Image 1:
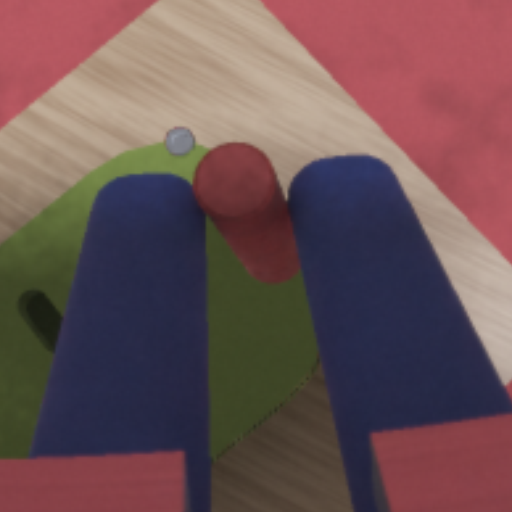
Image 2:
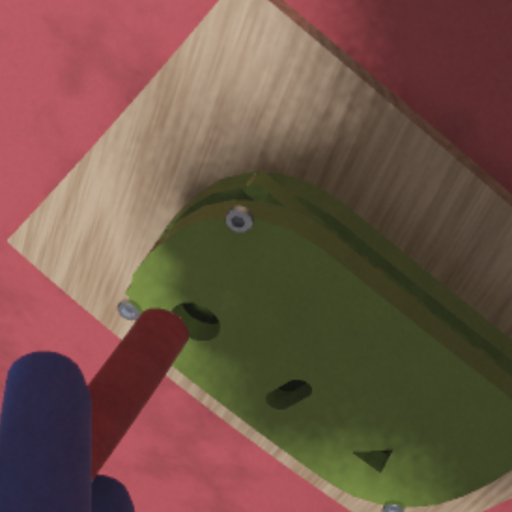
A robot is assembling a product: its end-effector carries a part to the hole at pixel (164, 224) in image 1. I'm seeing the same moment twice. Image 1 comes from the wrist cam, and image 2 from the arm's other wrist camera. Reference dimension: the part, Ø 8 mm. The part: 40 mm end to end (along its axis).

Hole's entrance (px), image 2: (195, 322)
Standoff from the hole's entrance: 20.5 mm
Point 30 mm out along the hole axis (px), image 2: (121, 441)
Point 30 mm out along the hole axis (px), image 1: (121, 185)
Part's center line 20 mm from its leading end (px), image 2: (98, 419)
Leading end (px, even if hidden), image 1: (273, 253)
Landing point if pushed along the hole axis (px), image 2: (214, 245)
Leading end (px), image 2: (165, 326)
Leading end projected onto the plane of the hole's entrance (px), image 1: (286, 272)
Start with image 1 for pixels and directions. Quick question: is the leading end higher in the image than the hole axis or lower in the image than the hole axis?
Lower
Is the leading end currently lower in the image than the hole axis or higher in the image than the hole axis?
Lower
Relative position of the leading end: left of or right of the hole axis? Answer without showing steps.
Right
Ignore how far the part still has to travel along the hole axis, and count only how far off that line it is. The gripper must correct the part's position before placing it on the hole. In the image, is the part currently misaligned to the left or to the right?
To the right
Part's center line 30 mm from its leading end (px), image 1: (245, 202)
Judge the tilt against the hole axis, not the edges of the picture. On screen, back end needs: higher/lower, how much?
Lower, 2°
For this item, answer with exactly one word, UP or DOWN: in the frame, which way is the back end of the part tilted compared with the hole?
UP
